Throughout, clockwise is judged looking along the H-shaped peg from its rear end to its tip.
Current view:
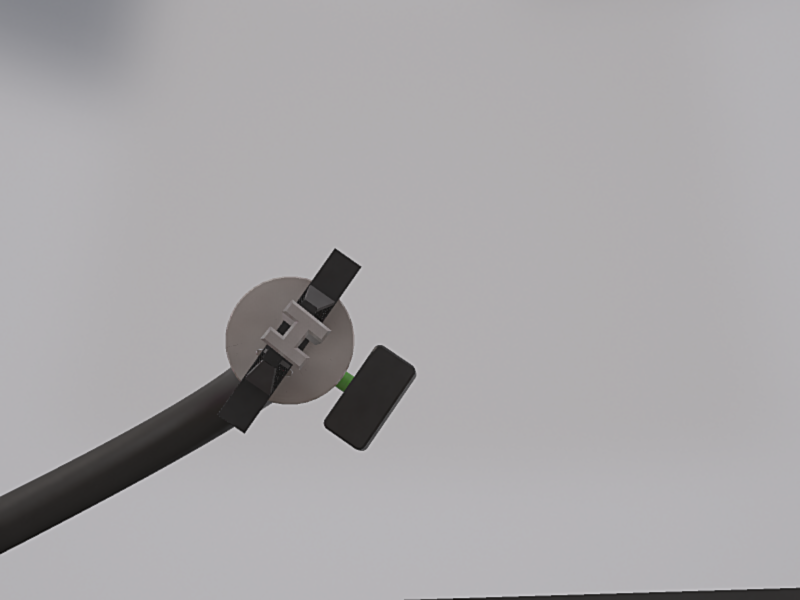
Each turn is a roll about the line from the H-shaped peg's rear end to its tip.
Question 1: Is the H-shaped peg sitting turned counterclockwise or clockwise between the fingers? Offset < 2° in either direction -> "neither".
Counterclockwise
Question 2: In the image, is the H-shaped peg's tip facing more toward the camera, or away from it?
Toward
